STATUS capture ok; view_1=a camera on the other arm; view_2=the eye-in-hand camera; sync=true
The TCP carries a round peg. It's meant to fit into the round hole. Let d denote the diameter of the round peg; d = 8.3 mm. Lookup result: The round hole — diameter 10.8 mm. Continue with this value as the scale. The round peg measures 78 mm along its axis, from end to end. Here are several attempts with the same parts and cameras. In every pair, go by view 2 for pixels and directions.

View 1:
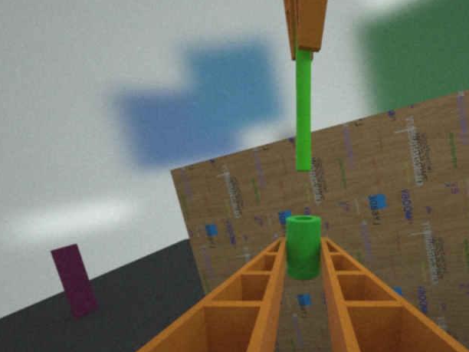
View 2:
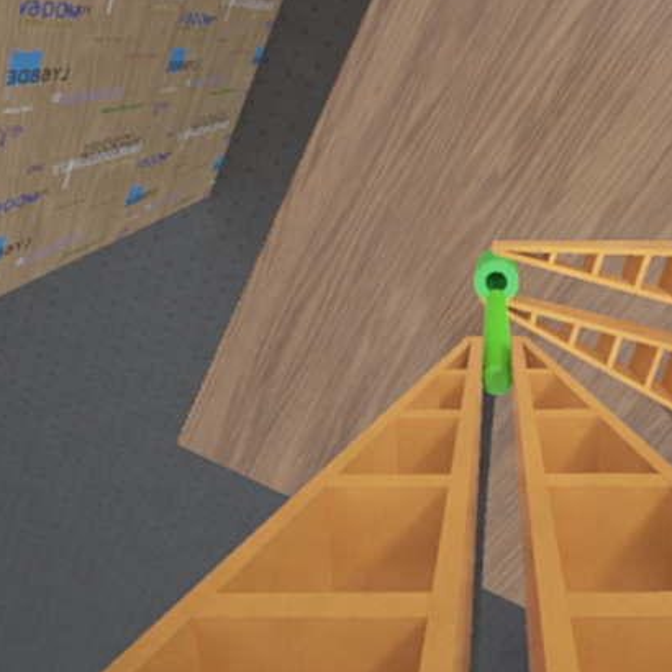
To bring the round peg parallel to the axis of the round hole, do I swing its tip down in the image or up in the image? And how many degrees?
0 degrees
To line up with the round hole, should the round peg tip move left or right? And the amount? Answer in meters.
0.000 m
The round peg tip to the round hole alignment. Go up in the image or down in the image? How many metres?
0.000 m
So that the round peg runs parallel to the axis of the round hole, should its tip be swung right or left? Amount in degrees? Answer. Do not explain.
0 degrees
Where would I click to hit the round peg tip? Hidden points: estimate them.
[496, 298]
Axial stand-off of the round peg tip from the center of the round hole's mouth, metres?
0.027 m

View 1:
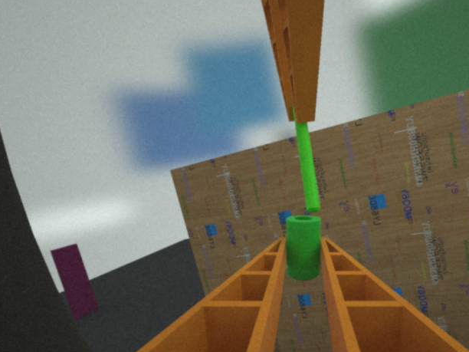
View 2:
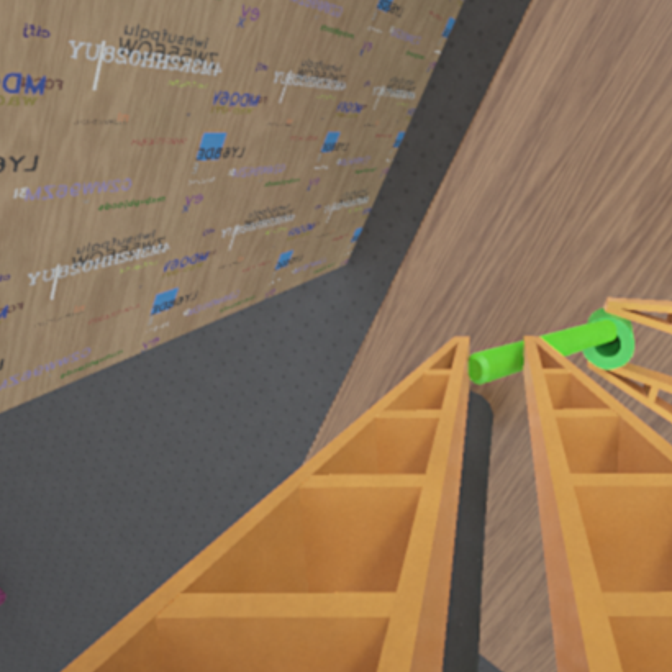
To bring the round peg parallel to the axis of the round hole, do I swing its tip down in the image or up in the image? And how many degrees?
0 degrees
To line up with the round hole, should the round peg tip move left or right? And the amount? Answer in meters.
left, 0.001 m
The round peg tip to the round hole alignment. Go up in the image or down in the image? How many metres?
down, 0.006 m
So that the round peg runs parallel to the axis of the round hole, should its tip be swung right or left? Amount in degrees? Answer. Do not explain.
left, 25 degrees
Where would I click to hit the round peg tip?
[608, 329]
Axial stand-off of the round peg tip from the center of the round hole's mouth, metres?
0.004 m

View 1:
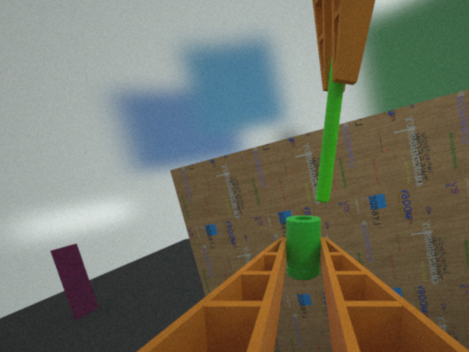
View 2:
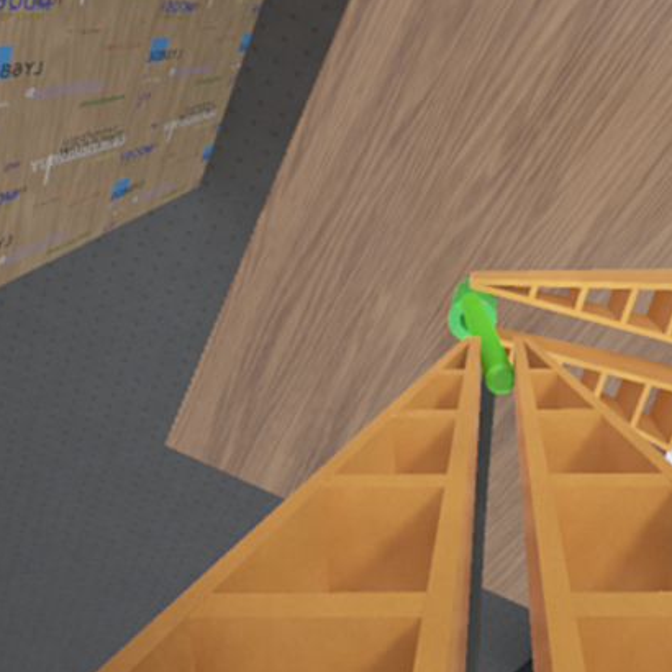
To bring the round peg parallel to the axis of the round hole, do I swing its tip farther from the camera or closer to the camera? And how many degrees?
closer, 4 degrees
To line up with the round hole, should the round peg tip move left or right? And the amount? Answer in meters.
right, 0.002 m
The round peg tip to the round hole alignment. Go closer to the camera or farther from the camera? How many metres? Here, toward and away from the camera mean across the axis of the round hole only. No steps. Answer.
farther, 0.012 m
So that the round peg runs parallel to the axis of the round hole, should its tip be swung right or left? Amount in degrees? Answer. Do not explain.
right, 8 degrees
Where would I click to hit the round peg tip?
[470, 301]
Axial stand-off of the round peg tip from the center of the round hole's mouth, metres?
0.010 m

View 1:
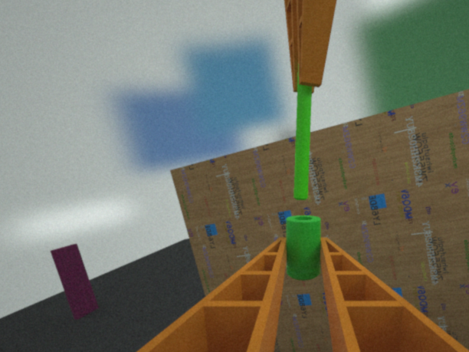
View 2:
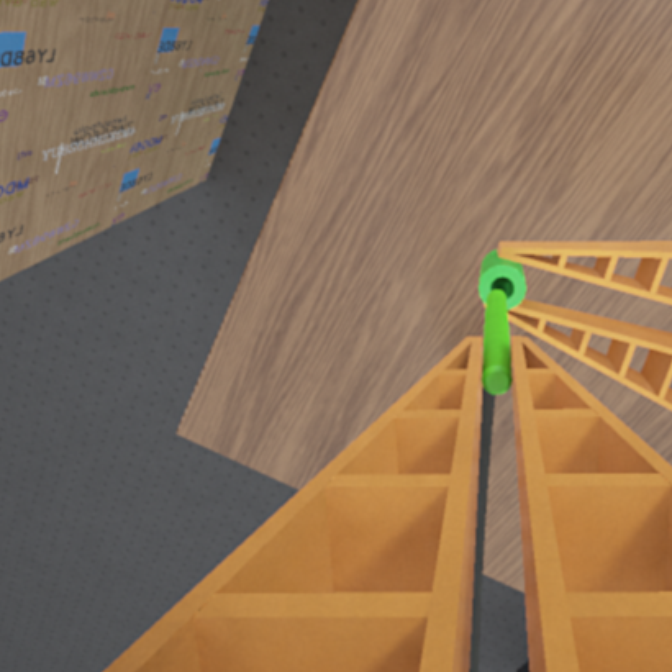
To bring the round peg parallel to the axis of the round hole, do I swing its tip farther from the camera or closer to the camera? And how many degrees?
closer, 2 degrees
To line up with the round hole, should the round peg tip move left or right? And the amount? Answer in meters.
right, 0.003 m
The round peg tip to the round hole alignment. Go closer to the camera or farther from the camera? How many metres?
closer, 0.001 m
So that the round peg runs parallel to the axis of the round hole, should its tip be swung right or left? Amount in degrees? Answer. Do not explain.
0 degrees
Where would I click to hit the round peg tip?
[496, 298]
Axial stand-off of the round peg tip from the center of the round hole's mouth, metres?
0.011 m
